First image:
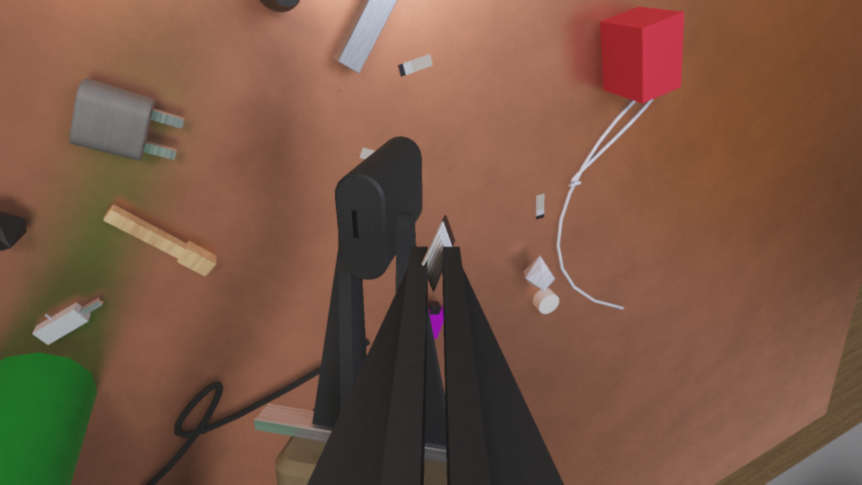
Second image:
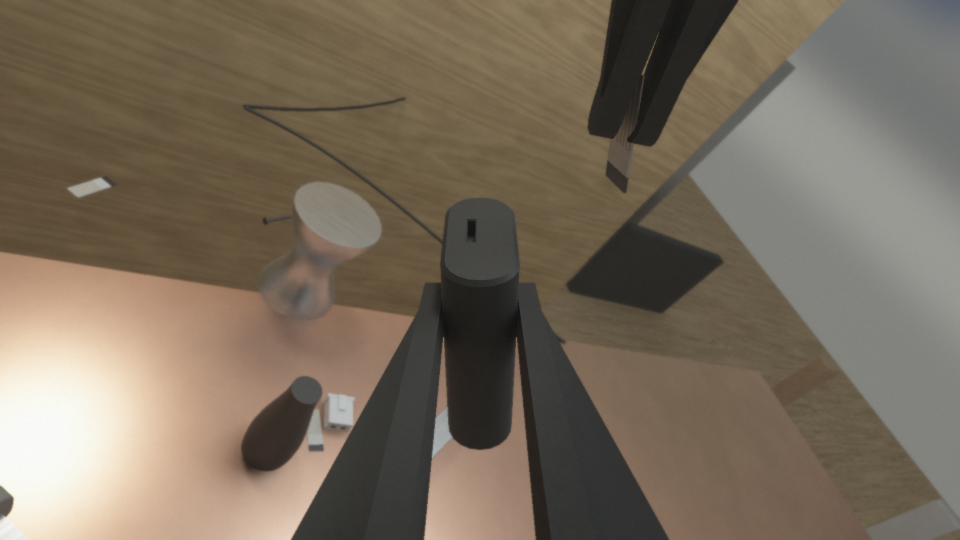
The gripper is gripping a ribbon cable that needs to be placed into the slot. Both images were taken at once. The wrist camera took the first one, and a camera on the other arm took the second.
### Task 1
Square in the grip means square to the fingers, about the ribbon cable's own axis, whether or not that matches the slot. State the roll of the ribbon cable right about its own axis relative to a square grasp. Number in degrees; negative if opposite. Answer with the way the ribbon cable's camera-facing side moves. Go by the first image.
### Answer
-19
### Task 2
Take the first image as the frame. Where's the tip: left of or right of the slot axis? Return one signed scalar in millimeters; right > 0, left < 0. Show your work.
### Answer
Tip at (449,228), slot at (354,225)
Gap along the axis ≈ 8.9 mm
Pushed straight in, it lands at (455,216)
Its miss has a component of 100.9 px right
Scale that way ≈ 3.08 px/mm
Offset = 100.9 / 3.08 = 32.8 mm
Final answer: 32.8
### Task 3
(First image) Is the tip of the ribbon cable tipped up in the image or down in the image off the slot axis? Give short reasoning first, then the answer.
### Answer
Tip at (449,228)
20 mm back along its center line: (433,264)
If it were straight, that would be at (436,259)
The difference has a component of 6.1 px down in the image
At about 3.49 px/mm, that's 6.1 / 3.49 = 1.7 mm
Its rear end leans asin(1.7 / 20) = 5° that way, so its tip points up in the image
Final answer: Up
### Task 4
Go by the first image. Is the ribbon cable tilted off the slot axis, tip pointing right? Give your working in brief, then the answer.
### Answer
Tip at (449,228)
20 mm back along its center line: (433,264)
If it were straight, that would be at (436,259)
The difference has a component of 2.5 px left
At about 3.87 px/mm, that's 2.5 / 3.87 = 0.6 mm
Its rear end leans asin(0.6 / 20) = 2° that way, so its tip points right
Final answer: Yes
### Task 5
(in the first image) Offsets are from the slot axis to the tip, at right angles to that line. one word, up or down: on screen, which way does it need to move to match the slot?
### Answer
down
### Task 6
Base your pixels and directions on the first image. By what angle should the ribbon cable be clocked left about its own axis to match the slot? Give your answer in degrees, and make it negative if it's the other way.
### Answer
-18
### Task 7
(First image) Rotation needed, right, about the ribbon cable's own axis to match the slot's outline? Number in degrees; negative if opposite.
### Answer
18
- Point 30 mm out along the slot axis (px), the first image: (316,268)
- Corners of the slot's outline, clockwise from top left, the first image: (350,210), (356,211), (358,239), (353,238)
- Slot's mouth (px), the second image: (471,230)
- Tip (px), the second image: (615,183)
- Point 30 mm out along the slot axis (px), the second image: (469,98)
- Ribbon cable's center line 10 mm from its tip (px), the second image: (621,143)
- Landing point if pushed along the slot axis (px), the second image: (610,218)
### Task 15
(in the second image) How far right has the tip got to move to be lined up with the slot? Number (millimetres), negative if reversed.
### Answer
-31.8
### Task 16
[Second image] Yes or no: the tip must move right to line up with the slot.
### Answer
No
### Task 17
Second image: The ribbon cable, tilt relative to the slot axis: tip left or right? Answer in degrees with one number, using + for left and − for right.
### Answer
-1
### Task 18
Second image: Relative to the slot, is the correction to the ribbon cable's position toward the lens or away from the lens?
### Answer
Toward the lens
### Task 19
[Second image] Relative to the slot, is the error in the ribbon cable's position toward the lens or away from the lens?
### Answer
Away from the lens
